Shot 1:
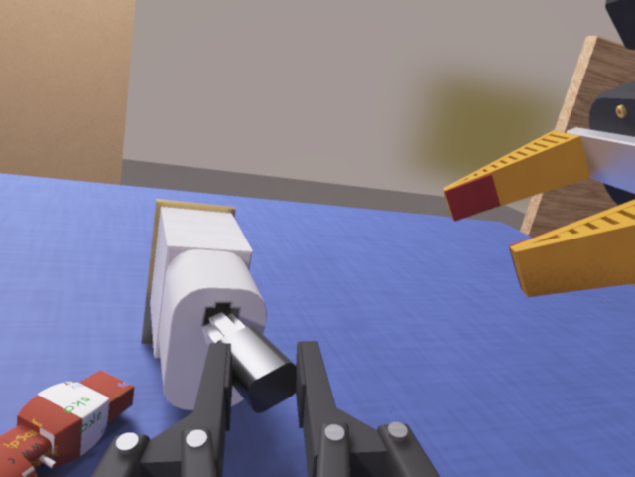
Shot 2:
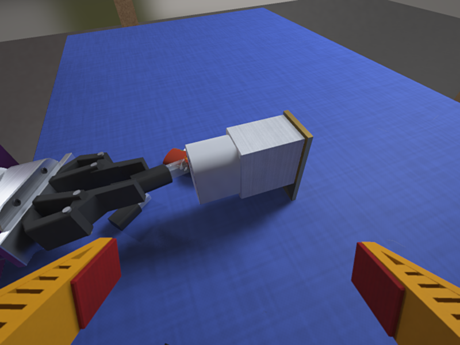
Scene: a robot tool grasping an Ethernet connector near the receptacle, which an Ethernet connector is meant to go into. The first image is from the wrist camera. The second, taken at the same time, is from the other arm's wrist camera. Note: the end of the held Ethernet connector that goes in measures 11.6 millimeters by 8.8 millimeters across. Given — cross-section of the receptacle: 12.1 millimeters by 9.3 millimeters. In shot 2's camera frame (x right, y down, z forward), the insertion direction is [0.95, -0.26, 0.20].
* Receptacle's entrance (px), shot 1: (221, 316)
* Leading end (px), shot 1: (218, 327)
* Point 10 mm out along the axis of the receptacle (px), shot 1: (226, 331)
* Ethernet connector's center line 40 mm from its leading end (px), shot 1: (273, 386)
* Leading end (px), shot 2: (186, 165)
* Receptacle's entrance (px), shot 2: (189, 163)
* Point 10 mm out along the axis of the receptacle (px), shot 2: (177, 166)
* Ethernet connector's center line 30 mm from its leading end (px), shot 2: (149, 180)
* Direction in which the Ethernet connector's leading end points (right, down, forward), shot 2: [0.84, -0.37, 0.41]
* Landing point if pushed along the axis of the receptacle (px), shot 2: (190, 164)
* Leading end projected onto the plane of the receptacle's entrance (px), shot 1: (217, 323)
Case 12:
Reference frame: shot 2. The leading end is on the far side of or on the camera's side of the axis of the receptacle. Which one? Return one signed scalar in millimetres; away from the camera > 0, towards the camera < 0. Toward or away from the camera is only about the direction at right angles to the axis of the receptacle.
2.6
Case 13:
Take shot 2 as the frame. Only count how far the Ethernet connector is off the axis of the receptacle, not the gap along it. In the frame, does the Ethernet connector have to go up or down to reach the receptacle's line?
It has to go up in the frame.
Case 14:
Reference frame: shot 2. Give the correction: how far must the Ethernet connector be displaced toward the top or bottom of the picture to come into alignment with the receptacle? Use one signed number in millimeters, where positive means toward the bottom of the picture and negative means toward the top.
-1.2 mm
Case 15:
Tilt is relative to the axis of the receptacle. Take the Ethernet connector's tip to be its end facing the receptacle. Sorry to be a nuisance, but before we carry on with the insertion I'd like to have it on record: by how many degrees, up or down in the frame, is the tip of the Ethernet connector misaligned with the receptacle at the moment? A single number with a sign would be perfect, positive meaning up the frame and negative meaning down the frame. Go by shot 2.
+6.7°
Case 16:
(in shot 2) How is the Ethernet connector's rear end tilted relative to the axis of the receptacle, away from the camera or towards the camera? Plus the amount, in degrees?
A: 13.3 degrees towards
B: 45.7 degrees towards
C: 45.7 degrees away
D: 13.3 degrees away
A
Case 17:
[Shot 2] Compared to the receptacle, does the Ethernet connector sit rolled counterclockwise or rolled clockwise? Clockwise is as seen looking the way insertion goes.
Counterclockwise
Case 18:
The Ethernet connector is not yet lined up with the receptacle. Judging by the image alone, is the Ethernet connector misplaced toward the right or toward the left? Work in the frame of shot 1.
Toward the left
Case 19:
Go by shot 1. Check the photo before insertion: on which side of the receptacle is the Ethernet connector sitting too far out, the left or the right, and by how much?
The left, 2.0 mm
